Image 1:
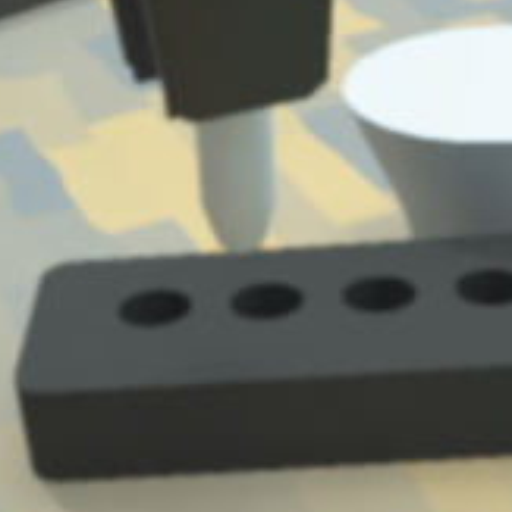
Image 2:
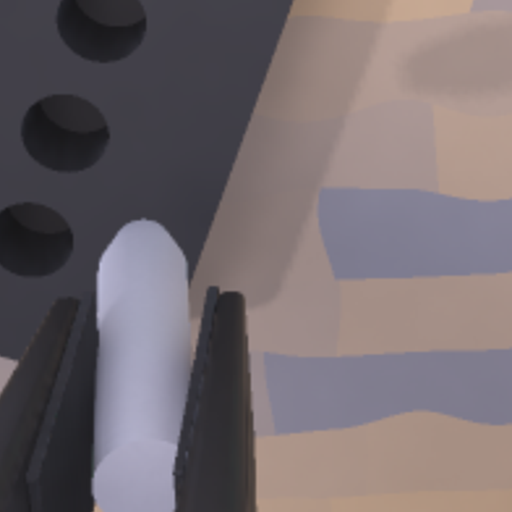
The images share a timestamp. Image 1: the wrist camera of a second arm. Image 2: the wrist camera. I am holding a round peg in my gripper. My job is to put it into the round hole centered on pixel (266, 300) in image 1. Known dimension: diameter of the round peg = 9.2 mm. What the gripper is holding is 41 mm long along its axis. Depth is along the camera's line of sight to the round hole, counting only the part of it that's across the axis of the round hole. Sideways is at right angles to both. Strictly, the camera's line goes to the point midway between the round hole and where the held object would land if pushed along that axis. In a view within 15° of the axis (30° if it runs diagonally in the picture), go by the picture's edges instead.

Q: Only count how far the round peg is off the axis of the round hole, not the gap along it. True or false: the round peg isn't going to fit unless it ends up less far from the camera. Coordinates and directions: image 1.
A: False

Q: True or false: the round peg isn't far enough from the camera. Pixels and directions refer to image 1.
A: True

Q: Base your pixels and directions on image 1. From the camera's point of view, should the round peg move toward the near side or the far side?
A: Toward the far side.

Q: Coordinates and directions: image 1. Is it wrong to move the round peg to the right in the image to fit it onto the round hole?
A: No

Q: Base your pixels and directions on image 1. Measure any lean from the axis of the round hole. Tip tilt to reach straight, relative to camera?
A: 8° toward the camera.

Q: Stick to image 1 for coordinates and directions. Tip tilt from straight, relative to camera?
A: 8° away from the camera.
